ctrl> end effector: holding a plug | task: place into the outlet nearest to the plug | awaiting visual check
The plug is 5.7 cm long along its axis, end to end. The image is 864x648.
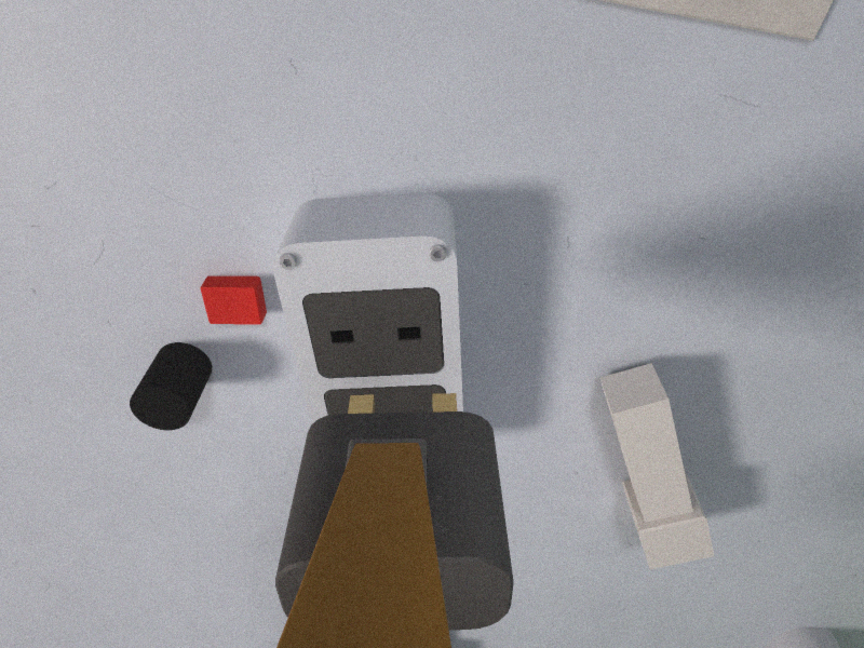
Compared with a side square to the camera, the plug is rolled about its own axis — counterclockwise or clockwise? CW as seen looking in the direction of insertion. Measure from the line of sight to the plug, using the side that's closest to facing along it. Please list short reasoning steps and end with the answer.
Across its leading end, its midline runs from (351, 399) to (455, 397)
Square to the camera, that would run from (351, 396) to (455, 400)
So it's rolled about 4° counterclockwise
=> counterclockwise

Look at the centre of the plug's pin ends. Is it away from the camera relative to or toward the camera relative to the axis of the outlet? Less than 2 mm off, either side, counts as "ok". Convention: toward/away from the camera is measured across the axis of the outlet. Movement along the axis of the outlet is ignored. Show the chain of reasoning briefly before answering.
Leading end at (403, 398), outlet at (376, 335)
Gap along the axis ≈ 36.2 mm
Pushed straight in, it lands at (408, 321)
Its miss has a component of 16.9 px toward the camera
Scale that way ≈ 2.5 px/mm
Offset = 16.9 / 2.5 = 6.8 mm
=> toward

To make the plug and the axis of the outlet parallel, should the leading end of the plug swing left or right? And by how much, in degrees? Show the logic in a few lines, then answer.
Leading end at (403, 398)
10 mm back along its center line: (402, 425)
If it were straight, that would be at (402, 425)
The difference has a component of 0.5 px right
At about 3.9 px/mm, that's 0.5 / 3.9 = 0.1 mm
Its tail end leans asin(0.1 / 10) = 1° that way, so its leading end points left
=> 1° right
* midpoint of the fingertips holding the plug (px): (392, 500)
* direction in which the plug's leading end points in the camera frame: [-0.01, -0.58, 0.81]
